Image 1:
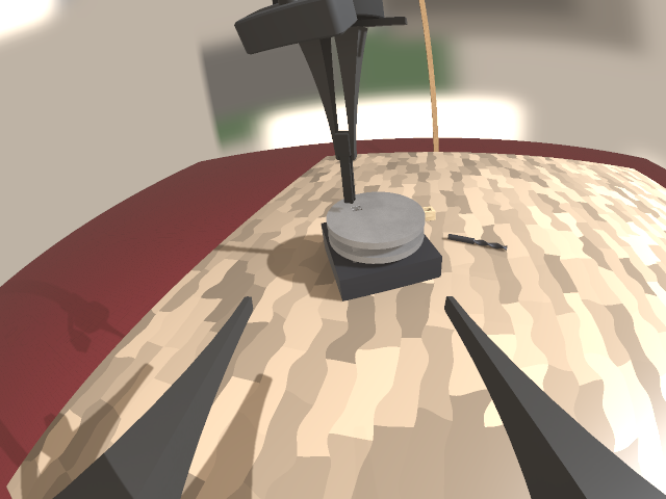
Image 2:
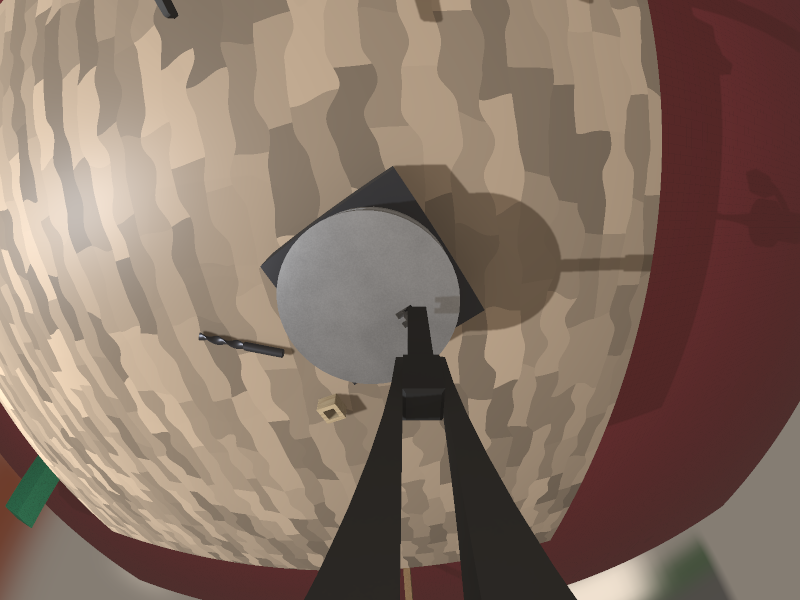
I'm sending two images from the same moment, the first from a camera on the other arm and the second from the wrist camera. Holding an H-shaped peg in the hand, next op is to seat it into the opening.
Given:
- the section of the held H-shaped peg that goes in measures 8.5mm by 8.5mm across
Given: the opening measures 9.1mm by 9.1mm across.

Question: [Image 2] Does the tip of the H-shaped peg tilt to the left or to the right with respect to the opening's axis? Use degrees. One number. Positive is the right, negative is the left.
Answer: 0.1

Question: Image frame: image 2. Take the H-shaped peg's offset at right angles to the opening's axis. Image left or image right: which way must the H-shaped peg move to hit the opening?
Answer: Image left

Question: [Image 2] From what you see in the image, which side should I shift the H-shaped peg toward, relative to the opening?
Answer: The left

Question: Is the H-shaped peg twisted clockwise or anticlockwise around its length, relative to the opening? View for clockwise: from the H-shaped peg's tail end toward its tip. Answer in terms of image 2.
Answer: Clockwise

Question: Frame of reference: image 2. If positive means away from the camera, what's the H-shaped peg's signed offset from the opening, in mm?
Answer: -5.1 mm

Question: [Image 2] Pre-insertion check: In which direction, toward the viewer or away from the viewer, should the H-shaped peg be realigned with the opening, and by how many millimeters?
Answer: Away from the viewer, 5.1 mm
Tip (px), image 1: [350, 201]
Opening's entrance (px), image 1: [356, 208]
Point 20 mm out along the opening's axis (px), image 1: [354, 189]
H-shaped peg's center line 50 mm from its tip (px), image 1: [345, 151]
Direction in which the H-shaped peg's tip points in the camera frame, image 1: [0.11, 0.80, 0.59]
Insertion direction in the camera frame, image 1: [0.11, 0.79, 0.60]
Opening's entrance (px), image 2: [408, 316]
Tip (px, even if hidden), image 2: [416, 314]
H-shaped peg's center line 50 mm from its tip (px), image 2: [421, 373]
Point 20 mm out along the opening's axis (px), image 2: [408, 334]
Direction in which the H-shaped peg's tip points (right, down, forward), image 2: [0.02, -0.35, 0.94]
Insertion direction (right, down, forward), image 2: [0.01, -0.34, 0.94]
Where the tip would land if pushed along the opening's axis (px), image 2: [415, 306]
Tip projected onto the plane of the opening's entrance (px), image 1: [350, 210]
